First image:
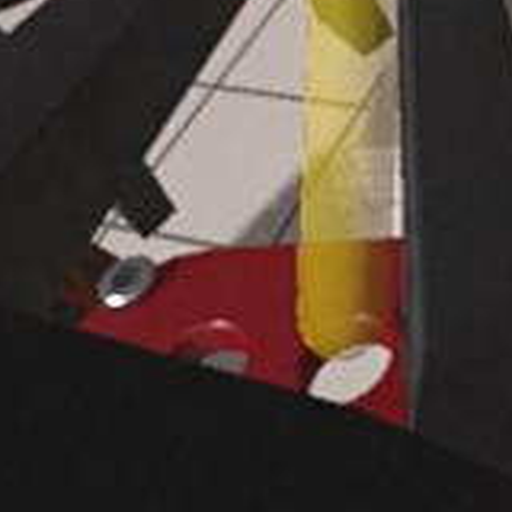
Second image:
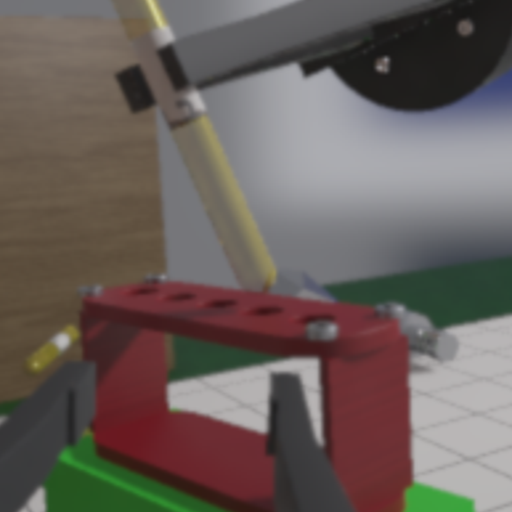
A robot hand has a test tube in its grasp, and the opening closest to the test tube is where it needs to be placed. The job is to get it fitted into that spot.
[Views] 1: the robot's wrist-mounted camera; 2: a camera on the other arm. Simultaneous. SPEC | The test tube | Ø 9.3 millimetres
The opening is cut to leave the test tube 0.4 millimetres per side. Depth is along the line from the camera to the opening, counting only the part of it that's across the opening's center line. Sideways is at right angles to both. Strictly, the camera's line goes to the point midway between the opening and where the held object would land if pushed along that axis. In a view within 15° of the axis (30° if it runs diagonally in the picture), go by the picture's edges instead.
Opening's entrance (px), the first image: (344,358)
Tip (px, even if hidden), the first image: (342,348)
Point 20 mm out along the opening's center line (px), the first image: (290,222)
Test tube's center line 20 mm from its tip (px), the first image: (348,175)
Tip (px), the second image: (263,291)
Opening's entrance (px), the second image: (262,310)
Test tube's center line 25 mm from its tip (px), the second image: (220,195)
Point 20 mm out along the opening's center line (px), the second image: (257,226)
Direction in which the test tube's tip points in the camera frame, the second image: [0.40, 0.91, 0.13]
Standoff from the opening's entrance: 0.0041 m
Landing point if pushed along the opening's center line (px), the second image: (264,308)
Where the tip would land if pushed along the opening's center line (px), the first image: (352,375)
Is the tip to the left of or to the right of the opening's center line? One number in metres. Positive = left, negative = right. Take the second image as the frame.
-0.0006
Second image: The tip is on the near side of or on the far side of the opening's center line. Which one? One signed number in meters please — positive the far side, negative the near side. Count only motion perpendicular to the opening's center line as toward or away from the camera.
0.0026
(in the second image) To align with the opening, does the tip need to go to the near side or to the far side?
Near side
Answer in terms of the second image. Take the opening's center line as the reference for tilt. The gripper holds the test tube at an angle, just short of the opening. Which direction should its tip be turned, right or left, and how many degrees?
Left, 20 degrees
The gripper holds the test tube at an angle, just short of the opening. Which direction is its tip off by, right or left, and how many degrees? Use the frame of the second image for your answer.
Right, 20 degrees
